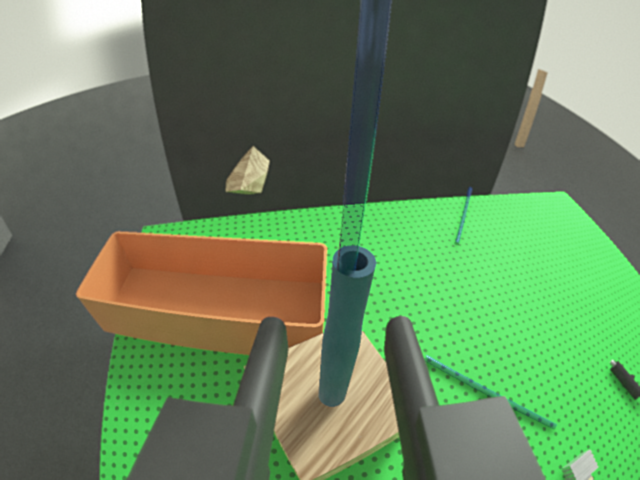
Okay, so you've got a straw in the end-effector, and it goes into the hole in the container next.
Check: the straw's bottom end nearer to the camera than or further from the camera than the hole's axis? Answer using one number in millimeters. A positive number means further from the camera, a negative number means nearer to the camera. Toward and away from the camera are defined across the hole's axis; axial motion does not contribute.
-4.9
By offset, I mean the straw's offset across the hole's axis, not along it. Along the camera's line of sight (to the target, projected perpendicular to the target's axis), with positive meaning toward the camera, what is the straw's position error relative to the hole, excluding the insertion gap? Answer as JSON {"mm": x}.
{"mm": 4.9}
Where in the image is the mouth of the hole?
x=354, y=260
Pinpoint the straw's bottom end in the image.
x=346, y=268
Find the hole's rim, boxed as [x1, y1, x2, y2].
[340, 250, 368, 271]
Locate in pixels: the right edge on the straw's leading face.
x=355, y=269
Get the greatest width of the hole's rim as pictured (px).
28
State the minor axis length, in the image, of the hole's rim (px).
20
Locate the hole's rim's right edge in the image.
x=368, y=262
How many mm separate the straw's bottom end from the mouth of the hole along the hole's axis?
0.8 mm
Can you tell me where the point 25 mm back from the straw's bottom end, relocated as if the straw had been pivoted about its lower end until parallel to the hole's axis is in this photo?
x=353, y=209
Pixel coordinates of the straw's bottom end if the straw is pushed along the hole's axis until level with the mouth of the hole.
x=345, y=269
